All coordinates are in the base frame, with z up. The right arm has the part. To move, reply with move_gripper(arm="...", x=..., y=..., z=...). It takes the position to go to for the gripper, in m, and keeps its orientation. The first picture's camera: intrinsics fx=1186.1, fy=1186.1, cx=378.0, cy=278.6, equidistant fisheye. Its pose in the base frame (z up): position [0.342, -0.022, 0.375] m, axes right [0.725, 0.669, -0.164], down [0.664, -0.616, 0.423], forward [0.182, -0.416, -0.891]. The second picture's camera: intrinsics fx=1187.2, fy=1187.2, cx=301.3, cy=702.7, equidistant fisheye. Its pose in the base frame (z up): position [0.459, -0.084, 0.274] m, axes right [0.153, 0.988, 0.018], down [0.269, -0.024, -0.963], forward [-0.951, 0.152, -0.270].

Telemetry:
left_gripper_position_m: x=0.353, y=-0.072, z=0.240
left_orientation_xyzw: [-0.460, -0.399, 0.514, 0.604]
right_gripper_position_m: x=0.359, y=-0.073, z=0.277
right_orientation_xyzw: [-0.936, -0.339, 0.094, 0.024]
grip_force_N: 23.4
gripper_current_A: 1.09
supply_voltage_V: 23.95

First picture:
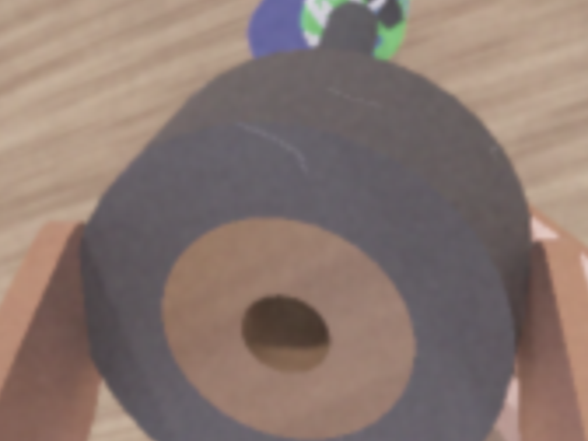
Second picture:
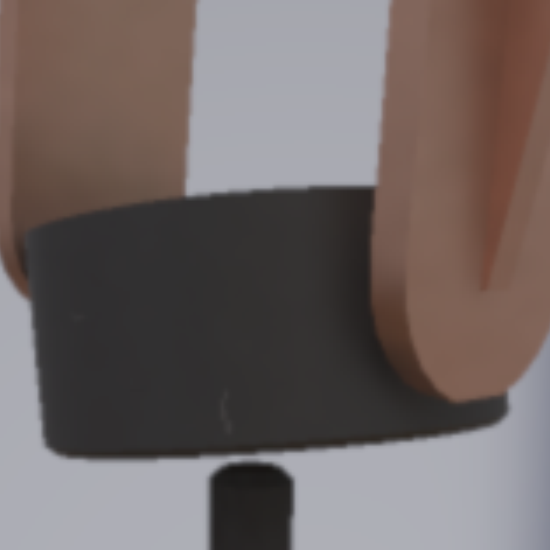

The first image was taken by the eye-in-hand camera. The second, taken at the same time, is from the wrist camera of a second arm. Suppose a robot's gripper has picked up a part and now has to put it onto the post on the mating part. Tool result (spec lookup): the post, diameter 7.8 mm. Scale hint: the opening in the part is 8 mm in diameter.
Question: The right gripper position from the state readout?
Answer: x=0.359, y=-0.073, z=0.277
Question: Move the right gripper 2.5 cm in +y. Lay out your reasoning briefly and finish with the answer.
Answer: Now at x=0.359, y=-0.073, z=0.277
Move by x=0.000, y=0.025, z=0.000
x: 0.359 + 0.000 = 0.359
y: -0.073 + 0.025 = -0.048
z: 0.277 + 0.000 = 0.277
Final answer: move_gripper(arm="right", x=0.359, y=-0.048, z=0.277)
